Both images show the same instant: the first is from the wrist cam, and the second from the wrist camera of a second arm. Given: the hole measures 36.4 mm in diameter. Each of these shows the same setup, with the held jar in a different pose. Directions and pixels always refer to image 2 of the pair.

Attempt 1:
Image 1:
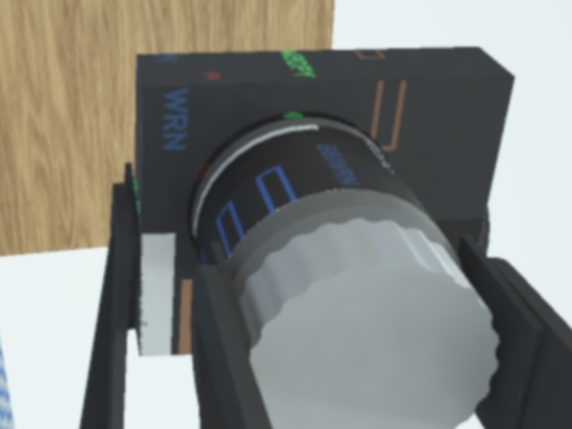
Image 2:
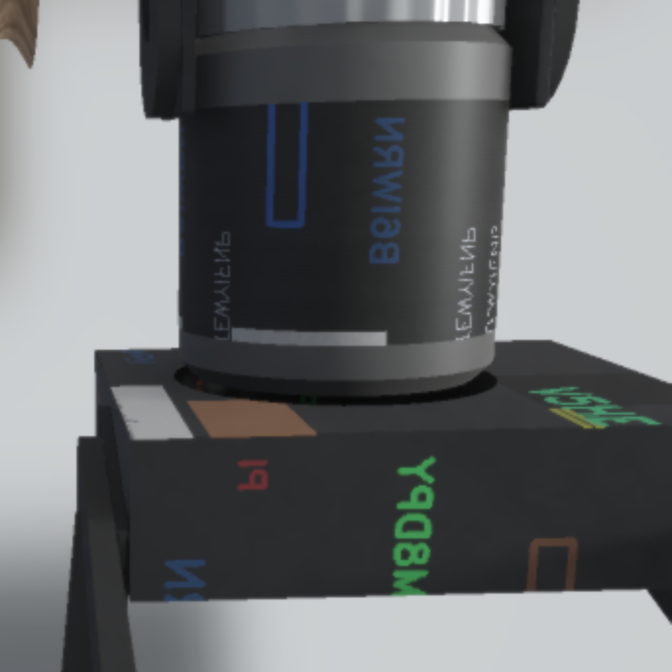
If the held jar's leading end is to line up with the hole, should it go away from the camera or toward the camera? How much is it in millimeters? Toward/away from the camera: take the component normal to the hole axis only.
0.3 mm toward

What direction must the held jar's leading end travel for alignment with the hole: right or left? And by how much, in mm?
0.0 mm

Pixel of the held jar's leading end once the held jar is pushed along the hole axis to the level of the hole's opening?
(331, 374)

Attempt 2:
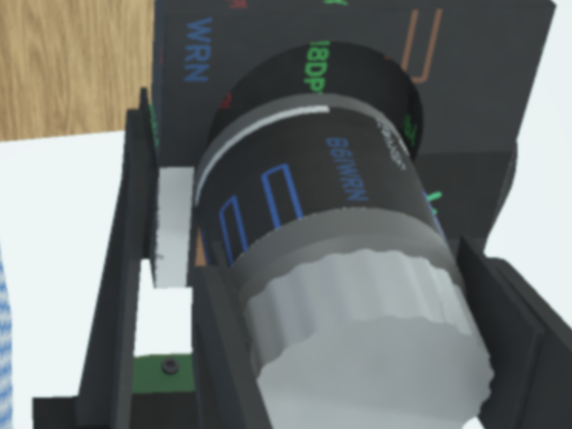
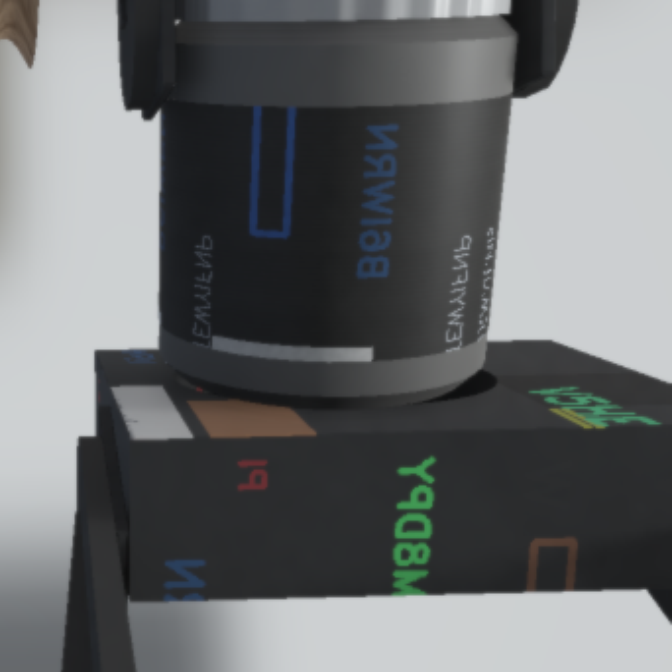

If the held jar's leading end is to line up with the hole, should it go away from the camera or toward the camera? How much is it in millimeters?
5.5 mm away

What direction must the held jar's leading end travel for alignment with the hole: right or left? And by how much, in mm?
1.7 mm right

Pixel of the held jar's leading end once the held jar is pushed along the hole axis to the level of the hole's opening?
(316, 383)
